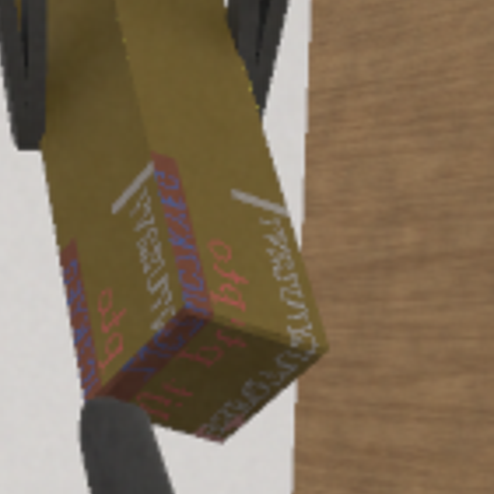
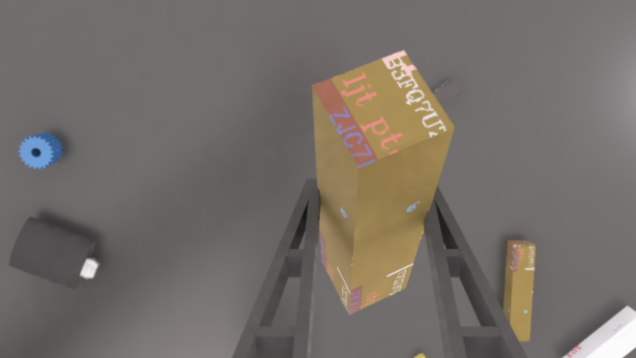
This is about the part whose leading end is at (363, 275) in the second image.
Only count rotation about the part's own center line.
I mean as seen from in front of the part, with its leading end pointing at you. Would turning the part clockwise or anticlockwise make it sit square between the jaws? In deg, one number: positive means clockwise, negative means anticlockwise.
-26
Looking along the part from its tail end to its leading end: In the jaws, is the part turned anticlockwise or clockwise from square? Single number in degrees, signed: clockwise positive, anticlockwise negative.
-26
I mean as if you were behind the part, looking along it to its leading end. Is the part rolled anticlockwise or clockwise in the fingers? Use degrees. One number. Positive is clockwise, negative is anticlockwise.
-26
